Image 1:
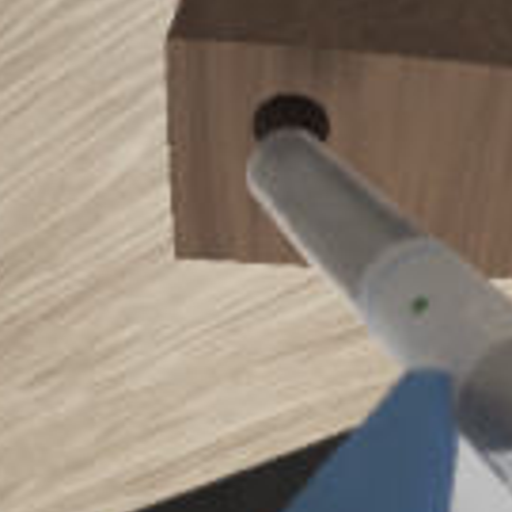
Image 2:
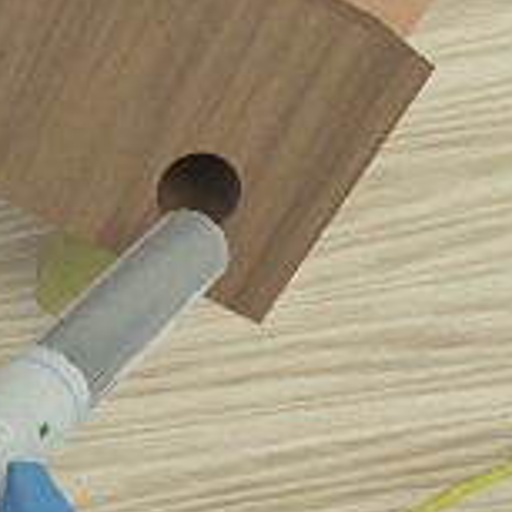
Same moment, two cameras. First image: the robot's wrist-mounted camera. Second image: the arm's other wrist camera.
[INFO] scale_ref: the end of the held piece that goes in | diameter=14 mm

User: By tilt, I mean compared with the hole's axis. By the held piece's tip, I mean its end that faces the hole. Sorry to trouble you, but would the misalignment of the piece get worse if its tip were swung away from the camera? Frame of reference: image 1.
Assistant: Yes
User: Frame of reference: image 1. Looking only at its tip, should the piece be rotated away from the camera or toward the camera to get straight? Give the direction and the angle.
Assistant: Toward the camera, 21°
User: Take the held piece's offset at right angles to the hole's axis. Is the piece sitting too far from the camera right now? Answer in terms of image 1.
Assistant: No
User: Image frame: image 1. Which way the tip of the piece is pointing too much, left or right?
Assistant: It points too much to the left.
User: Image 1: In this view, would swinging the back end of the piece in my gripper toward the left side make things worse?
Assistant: No
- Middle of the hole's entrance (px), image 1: [290, 126]
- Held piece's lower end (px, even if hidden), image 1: [284, 166]
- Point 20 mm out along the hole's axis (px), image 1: [283, 195]
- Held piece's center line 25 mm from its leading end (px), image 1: [337, 220]
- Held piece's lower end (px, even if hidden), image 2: [192, 245]
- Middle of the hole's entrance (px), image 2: [198, 193]
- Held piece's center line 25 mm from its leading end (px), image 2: [124, 312]
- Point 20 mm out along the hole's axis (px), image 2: [206, 228]
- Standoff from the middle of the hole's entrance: 17.6 mm
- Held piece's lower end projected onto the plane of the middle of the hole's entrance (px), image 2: [186, 213]
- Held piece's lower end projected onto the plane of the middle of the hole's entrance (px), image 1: [291, 108]
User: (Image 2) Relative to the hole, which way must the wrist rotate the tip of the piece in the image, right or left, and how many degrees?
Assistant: Left, 29 degrees
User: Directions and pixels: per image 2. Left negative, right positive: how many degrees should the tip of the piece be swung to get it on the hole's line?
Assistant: -29°
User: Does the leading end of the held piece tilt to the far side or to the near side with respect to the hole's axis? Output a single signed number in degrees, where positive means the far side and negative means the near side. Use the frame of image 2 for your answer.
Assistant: -1
